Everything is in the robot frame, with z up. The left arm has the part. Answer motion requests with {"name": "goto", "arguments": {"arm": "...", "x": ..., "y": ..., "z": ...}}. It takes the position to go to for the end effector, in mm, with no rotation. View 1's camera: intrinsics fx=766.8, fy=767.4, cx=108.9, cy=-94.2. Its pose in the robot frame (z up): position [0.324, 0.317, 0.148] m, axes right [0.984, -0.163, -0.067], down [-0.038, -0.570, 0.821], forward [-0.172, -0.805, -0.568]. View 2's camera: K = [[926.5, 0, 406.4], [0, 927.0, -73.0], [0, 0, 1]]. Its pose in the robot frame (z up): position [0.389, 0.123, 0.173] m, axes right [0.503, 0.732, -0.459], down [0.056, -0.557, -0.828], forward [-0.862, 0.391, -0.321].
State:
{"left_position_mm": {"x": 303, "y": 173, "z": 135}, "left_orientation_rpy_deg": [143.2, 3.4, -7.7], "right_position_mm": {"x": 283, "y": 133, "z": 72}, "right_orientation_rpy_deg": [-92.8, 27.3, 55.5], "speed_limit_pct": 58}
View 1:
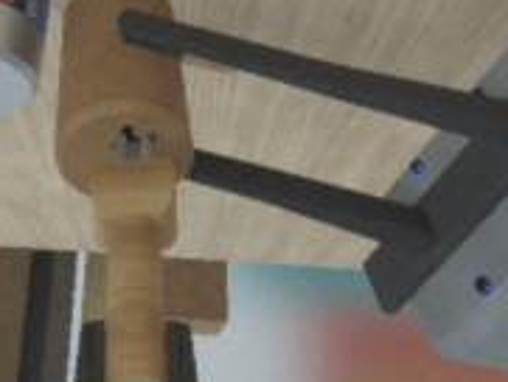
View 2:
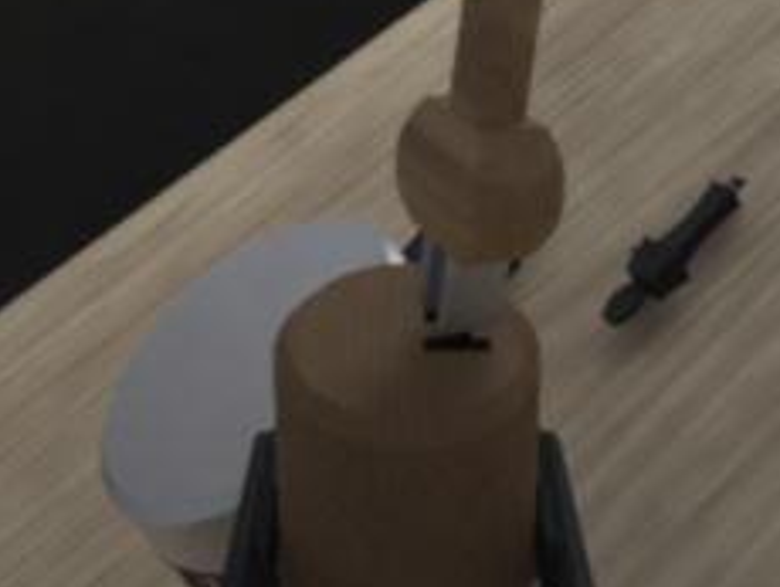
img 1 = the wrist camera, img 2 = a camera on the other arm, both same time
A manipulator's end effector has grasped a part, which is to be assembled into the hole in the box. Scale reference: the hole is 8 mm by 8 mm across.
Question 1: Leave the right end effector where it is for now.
{"name": "goto", "arguments": {"arm": "right", "x": 283, "y": 133, "z": 72}}
